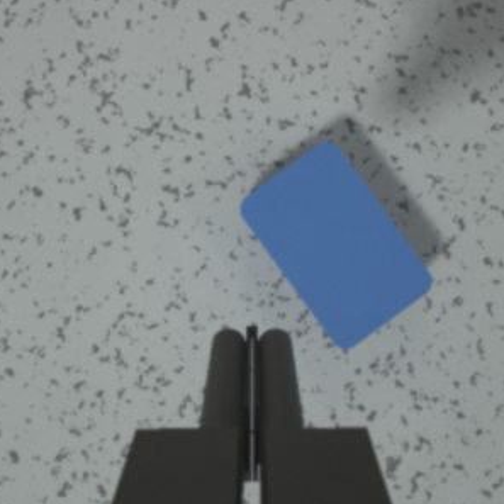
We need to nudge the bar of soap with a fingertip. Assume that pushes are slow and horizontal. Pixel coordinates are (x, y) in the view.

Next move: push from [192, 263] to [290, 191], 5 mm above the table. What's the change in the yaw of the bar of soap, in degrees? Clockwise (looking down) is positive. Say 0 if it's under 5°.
33
